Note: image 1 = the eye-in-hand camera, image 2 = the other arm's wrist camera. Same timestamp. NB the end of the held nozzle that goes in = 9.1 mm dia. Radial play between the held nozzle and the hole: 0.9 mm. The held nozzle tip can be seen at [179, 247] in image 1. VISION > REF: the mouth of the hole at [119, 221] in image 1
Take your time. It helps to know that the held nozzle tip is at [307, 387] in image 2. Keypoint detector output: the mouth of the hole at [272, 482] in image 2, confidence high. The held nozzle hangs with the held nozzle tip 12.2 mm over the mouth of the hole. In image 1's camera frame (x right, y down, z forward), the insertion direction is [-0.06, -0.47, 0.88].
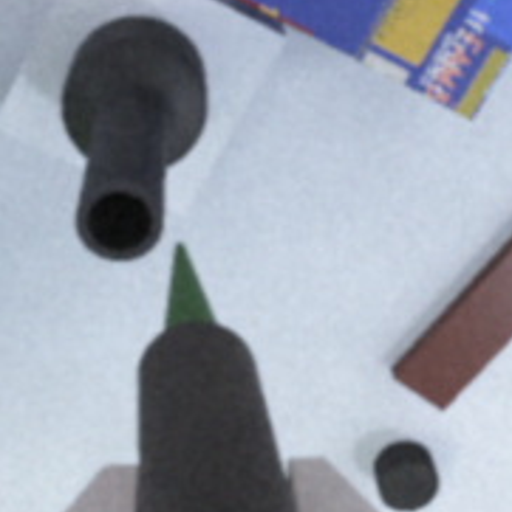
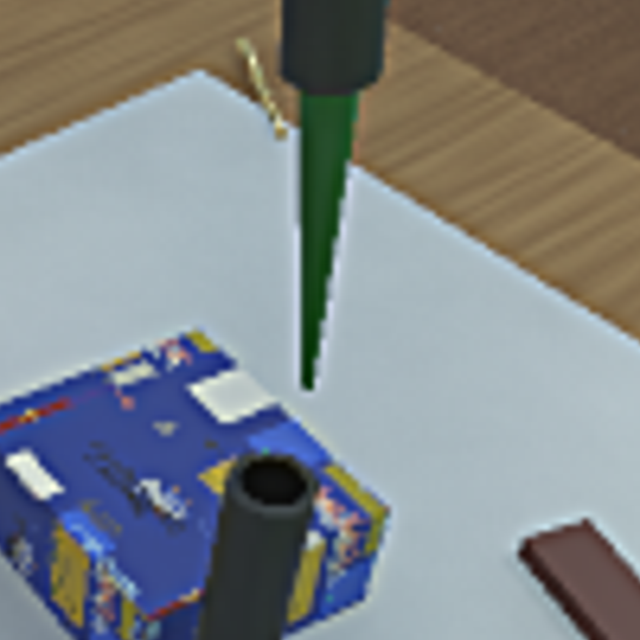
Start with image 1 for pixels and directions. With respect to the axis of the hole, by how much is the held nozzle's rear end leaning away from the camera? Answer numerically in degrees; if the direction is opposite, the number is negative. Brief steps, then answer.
If it were straight, the held nozzle would be seen about 25° from end-on
It's seen about 17° from end-on
Its rear end leans 25 - 17 = 8° nearer to the camera, so its leading end points further from the camera
=> -8
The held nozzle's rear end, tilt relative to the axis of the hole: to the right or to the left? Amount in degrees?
Right, 2°
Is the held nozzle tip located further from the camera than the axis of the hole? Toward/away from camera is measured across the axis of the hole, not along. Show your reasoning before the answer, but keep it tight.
Image 1: leading end at [179, 247], hole at [119, 221]
Image 2: leading end at [307, 387], hole at [272, 482]
Let g be the gap along the axis, d the offset away from image 1's camera, and s the offset to the right in image 1
s ≈ 10.0 mm
In image 1 it looks 3.0 mm out along the axis: 0.4 g + 0.91 d - 0.06 s = 3.0
In image 2 it looks 15.6 mm out along the axis: 0.73 g - 0.25 d + 0.63 s = 15.6
Solving: g = 12.3 mm, d = -1.4 mm
=> No
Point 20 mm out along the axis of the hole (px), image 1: [113, 274]
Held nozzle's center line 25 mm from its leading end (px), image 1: [186, 300]
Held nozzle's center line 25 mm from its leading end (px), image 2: [317, 246]
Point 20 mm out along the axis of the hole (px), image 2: [293, 386]
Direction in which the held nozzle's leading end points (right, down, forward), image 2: [0.04, 0.75, 0.66]
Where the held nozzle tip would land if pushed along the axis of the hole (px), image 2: [294, 444]
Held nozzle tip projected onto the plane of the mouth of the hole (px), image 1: [180, 217]
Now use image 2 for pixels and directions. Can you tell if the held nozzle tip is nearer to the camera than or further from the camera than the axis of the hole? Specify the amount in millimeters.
Further, 9.9 mm
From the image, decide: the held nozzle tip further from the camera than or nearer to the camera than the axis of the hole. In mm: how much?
Further, 9.9 mm
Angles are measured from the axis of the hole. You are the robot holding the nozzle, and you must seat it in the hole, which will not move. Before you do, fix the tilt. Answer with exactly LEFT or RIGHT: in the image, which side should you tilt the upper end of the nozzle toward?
RIGHT
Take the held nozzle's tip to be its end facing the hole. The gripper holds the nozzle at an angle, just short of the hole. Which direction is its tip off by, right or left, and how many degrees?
Right, 7 degrees
